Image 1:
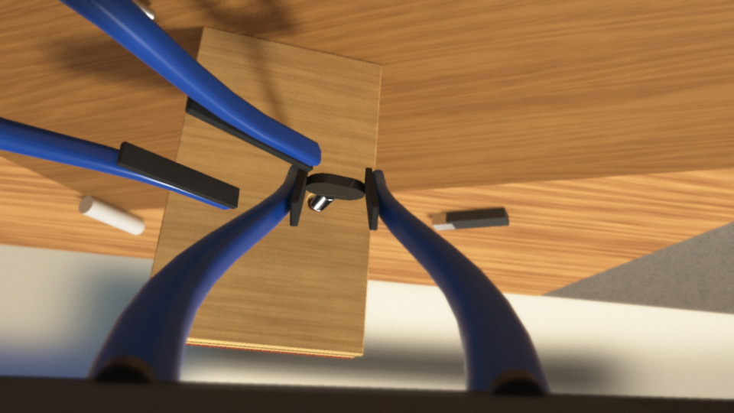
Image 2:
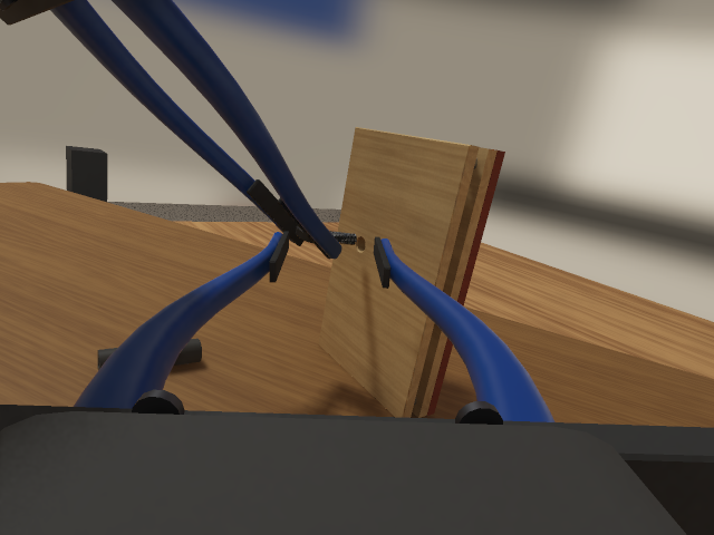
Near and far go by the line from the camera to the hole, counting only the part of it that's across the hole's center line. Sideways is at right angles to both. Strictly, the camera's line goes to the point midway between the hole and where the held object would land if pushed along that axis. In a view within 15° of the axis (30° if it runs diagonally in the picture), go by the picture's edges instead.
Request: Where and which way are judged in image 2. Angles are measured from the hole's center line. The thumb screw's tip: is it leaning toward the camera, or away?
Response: toward

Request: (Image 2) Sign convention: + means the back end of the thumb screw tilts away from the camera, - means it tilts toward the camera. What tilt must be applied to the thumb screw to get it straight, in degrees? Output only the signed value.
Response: -5

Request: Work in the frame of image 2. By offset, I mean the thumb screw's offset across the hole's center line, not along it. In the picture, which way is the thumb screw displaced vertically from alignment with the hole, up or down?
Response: Up

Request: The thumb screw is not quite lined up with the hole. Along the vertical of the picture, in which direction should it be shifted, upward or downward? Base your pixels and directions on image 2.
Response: Downward

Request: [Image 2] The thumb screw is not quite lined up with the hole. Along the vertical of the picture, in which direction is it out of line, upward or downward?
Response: Upward

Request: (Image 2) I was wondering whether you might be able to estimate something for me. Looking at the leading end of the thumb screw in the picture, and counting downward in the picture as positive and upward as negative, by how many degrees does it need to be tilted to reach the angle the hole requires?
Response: -5°

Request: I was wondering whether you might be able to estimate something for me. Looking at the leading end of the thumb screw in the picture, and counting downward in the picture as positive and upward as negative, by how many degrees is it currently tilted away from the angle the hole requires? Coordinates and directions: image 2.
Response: +5°
